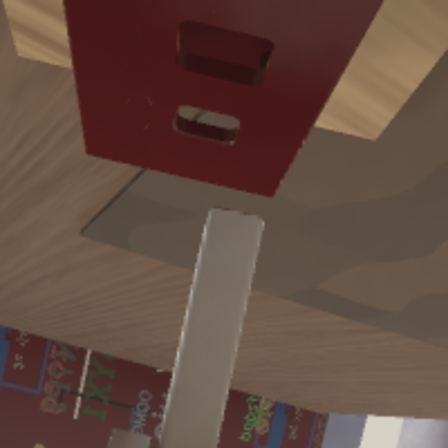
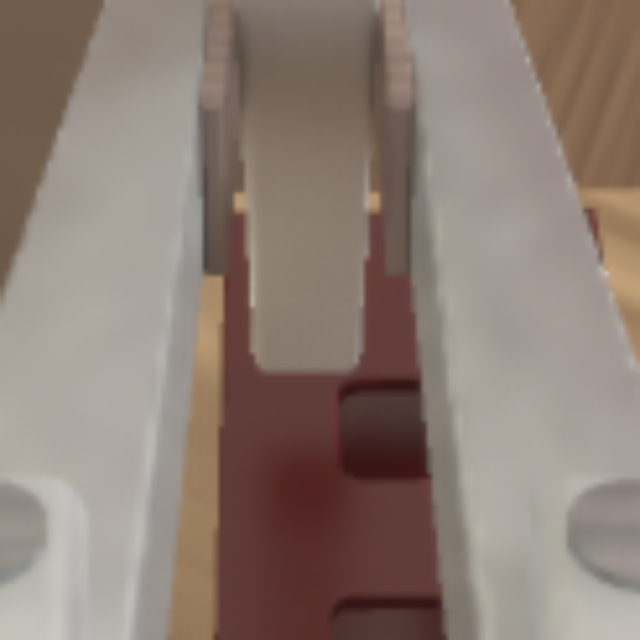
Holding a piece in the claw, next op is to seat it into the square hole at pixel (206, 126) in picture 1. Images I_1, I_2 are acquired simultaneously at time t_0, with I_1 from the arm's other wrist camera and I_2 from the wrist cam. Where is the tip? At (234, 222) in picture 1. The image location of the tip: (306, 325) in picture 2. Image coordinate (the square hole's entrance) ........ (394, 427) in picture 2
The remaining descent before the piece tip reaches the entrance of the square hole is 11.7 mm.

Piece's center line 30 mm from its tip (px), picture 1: (192, 417)
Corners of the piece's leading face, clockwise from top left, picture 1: (214, 205), (262, 217), (252, 238), (207, 227)
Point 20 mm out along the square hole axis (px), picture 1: (176, 264)
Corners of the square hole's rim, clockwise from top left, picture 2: (337, 379), (446, 378), (454, 477), (340, 479)
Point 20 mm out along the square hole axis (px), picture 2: (403, 281)
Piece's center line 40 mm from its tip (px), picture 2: (306, 30)
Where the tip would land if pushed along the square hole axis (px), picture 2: (306, 407)
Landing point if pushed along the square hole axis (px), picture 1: (252, 142)
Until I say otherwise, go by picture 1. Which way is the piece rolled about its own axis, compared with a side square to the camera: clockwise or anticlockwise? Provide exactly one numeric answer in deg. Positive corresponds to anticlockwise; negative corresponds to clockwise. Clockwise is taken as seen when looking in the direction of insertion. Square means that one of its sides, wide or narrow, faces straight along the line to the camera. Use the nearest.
-5
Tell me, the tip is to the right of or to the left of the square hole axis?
Right
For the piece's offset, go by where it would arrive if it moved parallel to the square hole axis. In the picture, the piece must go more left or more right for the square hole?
More left
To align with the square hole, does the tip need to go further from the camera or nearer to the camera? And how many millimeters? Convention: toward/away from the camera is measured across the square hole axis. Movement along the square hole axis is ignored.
Nearer, 2.2 mm
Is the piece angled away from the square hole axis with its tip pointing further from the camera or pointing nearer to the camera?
Further
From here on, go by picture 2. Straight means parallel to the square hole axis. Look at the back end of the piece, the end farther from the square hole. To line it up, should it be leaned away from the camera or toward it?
Away
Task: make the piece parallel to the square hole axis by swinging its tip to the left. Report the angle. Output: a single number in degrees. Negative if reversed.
0
